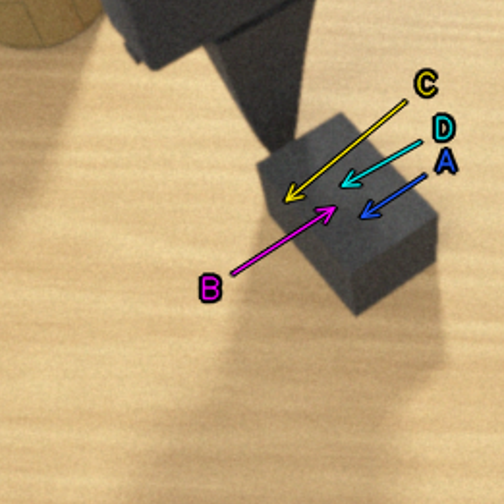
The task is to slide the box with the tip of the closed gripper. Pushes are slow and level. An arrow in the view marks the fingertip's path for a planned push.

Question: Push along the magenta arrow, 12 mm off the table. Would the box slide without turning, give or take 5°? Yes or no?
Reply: No
